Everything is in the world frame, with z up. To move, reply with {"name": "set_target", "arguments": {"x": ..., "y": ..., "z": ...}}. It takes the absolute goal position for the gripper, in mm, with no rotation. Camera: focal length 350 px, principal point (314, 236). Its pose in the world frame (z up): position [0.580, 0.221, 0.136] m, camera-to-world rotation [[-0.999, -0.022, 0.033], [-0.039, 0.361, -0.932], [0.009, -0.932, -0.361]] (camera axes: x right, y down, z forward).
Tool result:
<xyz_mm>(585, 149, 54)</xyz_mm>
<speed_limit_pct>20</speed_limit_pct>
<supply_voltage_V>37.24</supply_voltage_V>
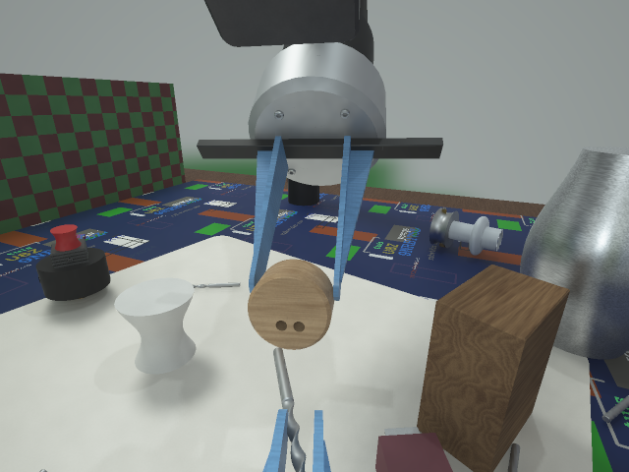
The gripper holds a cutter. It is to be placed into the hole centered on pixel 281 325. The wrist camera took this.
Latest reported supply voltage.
37.24 V
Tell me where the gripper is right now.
(585, 149, 54)
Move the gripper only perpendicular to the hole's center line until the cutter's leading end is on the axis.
{"name": "set_target", "arguments": {"x": 586, "y": 148, "z": 59}}
